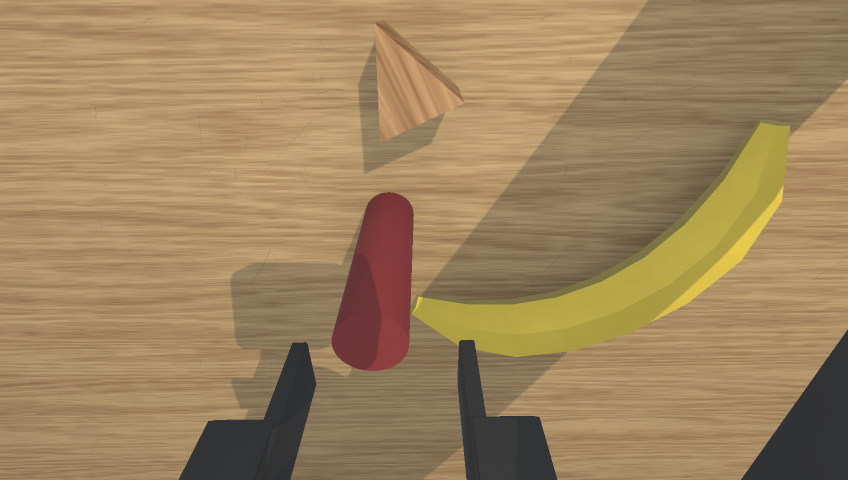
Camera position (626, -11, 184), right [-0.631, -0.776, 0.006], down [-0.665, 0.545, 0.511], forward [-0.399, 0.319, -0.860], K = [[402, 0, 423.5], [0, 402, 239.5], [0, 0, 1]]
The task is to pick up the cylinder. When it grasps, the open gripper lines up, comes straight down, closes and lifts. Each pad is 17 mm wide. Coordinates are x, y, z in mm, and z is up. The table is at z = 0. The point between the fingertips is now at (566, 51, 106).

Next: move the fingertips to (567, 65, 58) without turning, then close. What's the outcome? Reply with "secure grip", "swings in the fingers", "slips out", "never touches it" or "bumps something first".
secure grip

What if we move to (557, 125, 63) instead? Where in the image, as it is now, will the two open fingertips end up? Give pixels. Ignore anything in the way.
(233, 373) and (325, 372)

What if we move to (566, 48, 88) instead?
(333, 312) and (461, 310)

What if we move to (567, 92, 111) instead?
(210, 435) and (345, 434)

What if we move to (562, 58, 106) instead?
(306, 379) and (446, 377)
